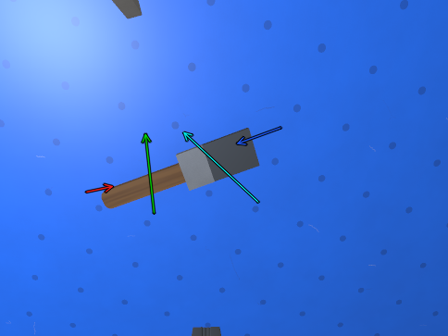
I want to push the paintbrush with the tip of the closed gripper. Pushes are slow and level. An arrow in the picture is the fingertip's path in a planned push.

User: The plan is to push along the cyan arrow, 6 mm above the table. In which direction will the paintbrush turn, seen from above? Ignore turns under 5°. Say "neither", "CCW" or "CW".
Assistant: CCW
